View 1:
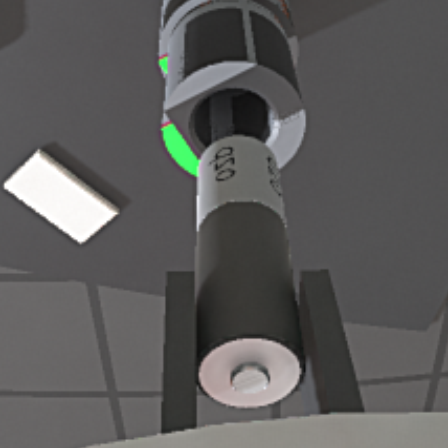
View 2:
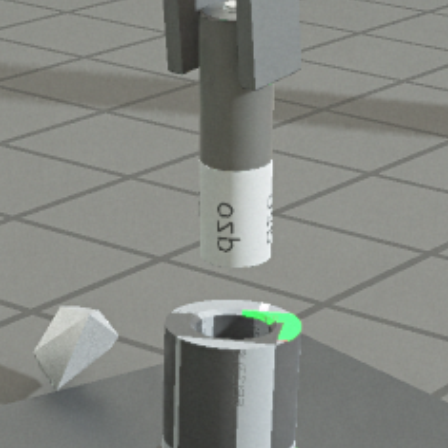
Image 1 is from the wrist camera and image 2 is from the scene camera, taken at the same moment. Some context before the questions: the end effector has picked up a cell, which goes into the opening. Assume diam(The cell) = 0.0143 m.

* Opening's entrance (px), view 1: [234, 125]
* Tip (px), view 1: [237, 169]
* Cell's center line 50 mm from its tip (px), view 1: [249, 374]
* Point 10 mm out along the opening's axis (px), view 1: [236, 154]
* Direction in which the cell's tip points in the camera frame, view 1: [0.02, -0.43, 0.90]
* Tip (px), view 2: [235, 255]
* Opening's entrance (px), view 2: [233, 323]
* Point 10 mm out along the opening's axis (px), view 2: [234, 277]
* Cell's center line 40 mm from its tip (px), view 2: [236, 61]
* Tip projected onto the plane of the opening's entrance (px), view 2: [232, 323]
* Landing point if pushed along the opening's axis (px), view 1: [234, 126]
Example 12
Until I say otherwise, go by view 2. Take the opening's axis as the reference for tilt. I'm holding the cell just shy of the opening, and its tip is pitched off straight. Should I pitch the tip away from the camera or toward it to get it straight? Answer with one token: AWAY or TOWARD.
TOWARD
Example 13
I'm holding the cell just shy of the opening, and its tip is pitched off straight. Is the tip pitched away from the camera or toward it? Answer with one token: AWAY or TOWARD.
AWAY
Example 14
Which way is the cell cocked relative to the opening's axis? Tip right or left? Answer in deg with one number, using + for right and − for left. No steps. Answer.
+2
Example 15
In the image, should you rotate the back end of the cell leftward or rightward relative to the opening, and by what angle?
Rightward, 2°
